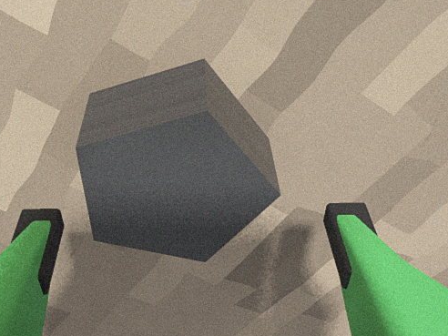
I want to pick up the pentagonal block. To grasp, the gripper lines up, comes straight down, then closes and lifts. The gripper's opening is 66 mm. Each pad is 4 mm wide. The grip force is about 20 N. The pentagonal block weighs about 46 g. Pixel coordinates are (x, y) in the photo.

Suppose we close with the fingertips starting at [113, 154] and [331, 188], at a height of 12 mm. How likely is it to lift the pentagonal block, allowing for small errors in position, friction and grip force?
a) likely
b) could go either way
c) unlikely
c
